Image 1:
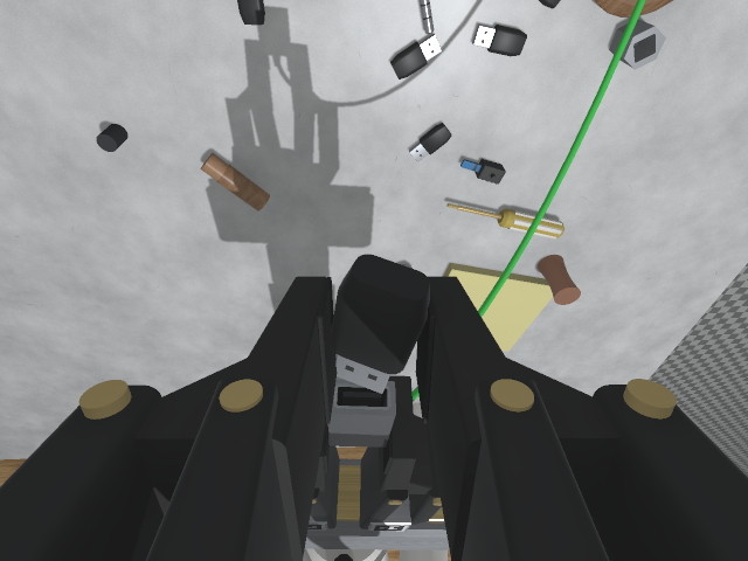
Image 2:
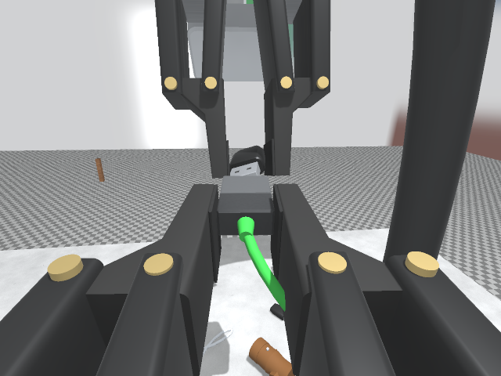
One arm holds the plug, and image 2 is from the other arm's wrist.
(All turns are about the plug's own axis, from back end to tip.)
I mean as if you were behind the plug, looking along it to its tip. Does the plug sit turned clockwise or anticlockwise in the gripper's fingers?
Clockwise

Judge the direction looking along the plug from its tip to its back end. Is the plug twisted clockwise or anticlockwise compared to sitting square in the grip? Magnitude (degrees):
Anticlockwise, 18°

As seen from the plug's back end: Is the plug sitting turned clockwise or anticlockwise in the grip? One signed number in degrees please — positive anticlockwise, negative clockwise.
-18

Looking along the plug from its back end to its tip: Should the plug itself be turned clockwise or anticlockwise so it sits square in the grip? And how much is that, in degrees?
Anticlockwise, 18°
